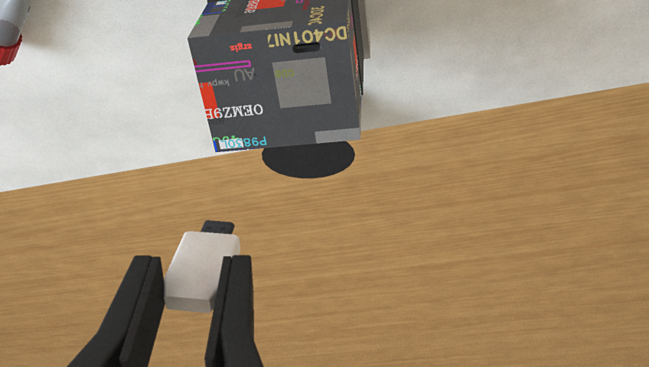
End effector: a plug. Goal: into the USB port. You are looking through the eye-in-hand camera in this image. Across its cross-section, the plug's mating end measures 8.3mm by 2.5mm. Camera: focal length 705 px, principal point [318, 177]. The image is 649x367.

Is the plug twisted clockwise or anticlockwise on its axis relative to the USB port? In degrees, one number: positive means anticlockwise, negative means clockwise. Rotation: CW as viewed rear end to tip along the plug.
-7
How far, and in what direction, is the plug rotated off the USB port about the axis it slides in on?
7 degrees clockwise
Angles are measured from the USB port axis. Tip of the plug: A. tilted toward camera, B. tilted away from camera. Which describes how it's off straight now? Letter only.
A
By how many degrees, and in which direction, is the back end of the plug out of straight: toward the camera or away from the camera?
3°, away from the camera
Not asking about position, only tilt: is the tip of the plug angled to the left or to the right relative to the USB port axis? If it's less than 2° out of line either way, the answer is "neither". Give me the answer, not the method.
Right
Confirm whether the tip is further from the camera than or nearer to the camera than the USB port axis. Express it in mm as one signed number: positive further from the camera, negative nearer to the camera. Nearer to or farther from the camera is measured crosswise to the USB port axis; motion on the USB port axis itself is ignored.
36.3
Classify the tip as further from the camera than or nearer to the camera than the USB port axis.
Further
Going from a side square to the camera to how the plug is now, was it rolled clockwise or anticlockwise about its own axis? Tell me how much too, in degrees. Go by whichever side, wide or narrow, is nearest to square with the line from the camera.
Anticlockwise, 22°
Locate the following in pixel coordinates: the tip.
[219, 224]
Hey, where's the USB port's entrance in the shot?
[306, 47]
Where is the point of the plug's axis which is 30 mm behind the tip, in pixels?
[187, 304]
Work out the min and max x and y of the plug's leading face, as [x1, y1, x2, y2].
[204, 219, 234, 228]
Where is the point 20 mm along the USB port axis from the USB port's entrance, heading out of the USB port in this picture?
[301, 76]
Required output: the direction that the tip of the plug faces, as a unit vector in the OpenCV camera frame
[0.13, -0.56, 0.81]
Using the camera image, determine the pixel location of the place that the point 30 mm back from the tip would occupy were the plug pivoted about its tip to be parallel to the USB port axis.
[196, 301]
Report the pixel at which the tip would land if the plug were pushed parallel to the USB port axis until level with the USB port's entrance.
[244, 141]
